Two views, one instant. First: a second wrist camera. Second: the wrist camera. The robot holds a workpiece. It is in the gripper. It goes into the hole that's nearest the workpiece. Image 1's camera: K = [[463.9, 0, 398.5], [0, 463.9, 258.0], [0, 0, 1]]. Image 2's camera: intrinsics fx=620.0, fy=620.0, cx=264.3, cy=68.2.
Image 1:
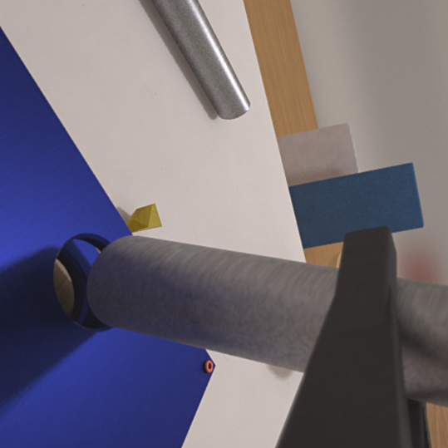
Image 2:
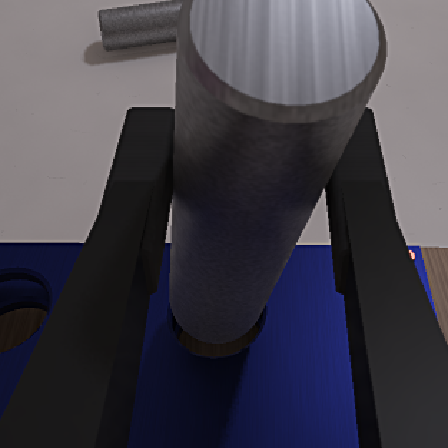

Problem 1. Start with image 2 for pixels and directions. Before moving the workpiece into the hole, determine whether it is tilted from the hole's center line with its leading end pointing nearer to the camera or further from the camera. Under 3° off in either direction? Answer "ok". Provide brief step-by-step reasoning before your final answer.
Leading end at [217, 293]
50 mm back along its center line: [232, 234]
If it were straight, that would be at [208, 174]
The difference has a component of 53.1 px nearer to the camera
At about 3.08 px/mm, that's 53.1 / 3.08 = 17.2 mm
Its tail end leans asin(17.2 / 50) = 20° that way, so its leading end points further from the camera
Final answer: Further

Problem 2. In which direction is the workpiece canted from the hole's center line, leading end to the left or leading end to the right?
Left

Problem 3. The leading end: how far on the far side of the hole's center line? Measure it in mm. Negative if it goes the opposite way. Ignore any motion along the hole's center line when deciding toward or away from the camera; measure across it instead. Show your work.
Image 2: leading end at [217, 293], hole at [217, 310]
Image 1: leading end at [126, 280], hole at [96, 282]
Let g be the gap along the axis, d the offset away from image 2's camera, and s the offset to the right in image 2
s ≈ 0.4 mm
In image 2 it looks 4.7 mm out along the axis: 0.55 g + 0.83 d = 4.7
In image 1 it looks 7.7 mm out along the axis: 0.77 g + 0.5 d + 0.4 s = 7.7
Solving: g = 10.7 mm, d = -1.5 mm
Final answer: -1.5

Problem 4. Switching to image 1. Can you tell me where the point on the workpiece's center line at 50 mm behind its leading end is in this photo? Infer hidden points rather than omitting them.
[266, 308]

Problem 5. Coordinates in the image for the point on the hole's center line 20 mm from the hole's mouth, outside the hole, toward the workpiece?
[155, 271]

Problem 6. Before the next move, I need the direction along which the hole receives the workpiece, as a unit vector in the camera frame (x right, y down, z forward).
[-0.98, 0.17, 0.11]

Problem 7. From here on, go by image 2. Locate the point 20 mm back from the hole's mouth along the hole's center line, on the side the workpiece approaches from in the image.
[214, 270]

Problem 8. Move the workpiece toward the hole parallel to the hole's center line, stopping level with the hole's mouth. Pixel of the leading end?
[218, 314]

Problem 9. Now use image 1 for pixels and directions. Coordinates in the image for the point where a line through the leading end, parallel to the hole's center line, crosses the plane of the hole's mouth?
[95, 286]
